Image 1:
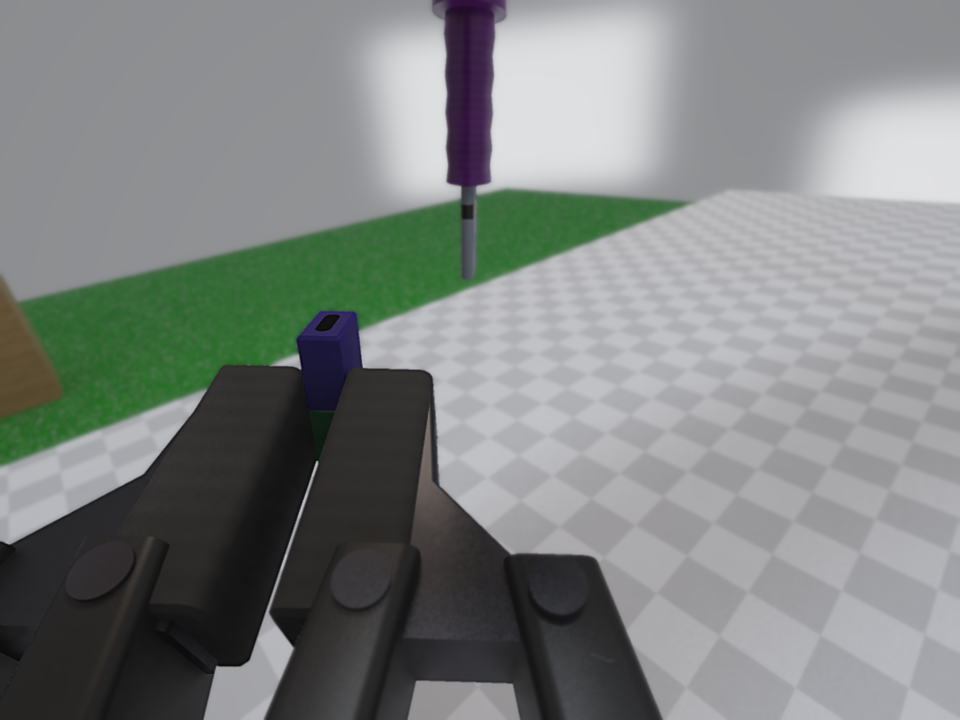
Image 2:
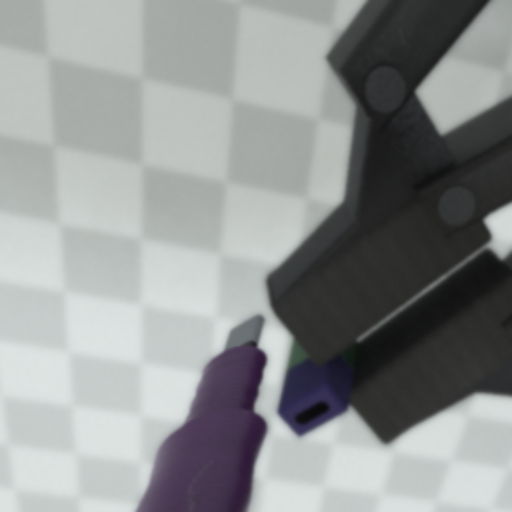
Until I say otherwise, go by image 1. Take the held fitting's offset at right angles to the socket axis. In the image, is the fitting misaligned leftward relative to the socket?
No
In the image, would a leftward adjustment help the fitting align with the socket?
Yes
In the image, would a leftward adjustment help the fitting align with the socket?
Yes
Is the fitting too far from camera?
No
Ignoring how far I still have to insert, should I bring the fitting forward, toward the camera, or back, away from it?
I should bring it back.
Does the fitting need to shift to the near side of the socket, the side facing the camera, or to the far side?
far
